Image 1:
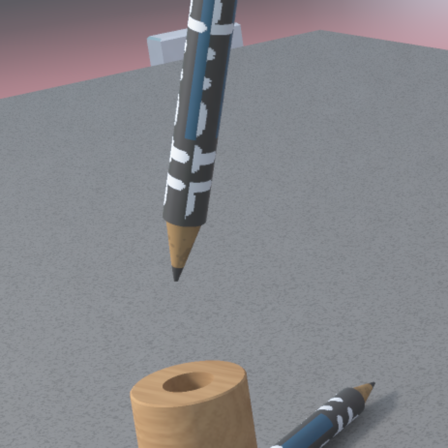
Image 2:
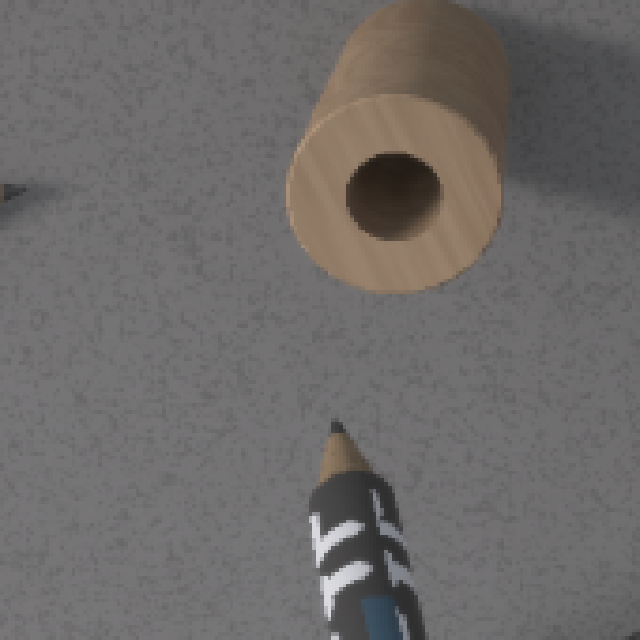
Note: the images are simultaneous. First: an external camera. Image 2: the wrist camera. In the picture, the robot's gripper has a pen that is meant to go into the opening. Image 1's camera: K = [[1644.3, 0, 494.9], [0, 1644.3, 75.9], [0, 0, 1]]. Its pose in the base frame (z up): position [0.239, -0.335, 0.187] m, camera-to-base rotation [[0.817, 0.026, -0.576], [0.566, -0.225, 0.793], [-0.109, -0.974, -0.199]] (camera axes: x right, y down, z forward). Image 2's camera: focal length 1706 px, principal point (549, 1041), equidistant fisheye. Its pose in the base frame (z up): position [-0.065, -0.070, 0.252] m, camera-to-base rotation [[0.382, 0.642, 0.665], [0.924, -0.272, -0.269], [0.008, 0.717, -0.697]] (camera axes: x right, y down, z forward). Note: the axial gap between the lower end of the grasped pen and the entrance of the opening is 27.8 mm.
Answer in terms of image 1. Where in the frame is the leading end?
(175, 280)

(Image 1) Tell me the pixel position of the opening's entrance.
(188, 381)

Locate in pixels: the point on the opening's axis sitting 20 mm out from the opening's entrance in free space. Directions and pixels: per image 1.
(174, 293)

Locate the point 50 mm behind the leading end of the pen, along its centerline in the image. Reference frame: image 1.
(208, 44)

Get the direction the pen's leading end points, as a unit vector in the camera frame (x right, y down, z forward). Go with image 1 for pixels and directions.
[-0.18, 0.94, 0.28]

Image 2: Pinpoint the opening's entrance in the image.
(394, 197)

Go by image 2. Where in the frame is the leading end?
(335, 422)

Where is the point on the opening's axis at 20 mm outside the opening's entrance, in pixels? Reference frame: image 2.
(380, 253)

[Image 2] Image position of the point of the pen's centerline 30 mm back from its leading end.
(374, 616)

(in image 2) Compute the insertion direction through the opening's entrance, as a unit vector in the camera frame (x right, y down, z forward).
[-0.01, -0.72, 0.70]

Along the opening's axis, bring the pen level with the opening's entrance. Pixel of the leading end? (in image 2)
(358, 324)

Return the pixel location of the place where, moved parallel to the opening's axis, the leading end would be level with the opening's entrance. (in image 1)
(195, 409)

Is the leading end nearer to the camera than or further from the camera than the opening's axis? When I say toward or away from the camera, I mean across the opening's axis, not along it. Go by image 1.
nearer

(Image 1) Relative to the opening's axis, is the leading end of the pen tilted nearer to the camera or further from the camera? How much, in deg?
further, 9 deg

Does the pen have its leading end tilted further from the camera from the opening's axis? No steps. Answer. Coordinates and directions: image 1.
yes

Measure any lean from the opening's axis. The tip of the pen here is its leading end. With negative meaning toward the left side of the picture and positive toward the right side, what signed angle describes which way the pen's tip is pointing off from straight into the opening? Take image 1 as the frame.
-15°

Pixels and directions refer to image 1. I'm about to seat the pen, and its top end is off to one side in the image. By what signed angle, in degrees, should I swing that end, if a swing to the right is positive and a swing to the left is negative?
-15°
